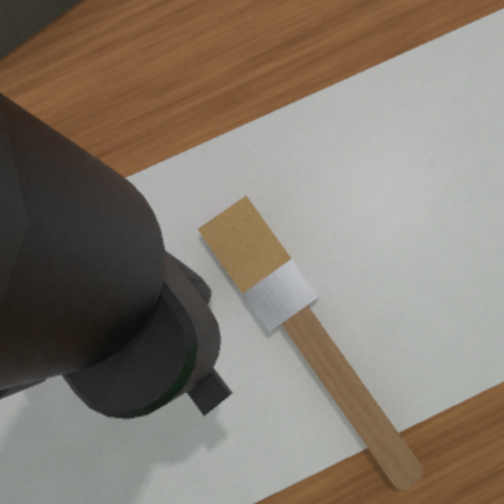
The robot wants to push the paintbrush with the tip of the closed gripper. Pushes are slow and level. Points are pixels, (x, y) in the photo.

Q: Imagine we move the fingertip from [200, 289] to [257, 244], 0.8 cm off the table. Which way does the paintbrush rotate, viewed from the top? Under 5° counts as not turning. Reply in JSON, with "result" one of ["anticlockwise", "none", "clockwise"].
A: {"result": "clockwise"}
